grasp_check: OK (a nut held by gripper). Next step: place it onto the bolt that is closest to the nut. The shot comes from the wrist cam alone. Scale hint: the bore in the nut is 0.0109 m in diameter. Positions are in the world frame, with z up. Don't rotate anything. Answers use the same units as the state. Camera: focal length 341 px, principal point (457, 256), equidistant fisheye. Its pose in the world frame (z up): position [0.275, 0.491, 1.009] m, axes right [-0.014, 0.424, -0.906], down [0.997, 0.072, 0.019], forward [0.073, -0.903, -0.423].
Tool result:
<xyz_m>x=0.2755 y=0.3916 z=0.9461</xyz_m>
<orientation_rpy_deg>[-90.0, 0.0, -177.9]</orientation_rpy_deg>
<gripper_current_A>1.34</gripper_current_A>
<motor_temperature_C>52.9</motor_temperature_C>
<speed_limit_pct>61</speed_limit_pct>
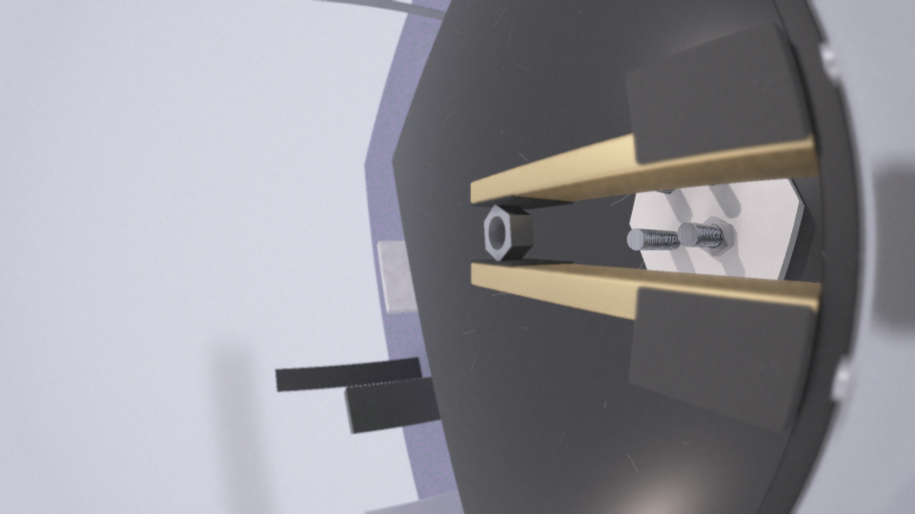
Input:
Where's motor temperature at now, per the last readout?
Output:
52.9 C
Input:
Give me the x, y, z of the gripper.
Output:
x=0.2755 y=0.3916 z=0.9461
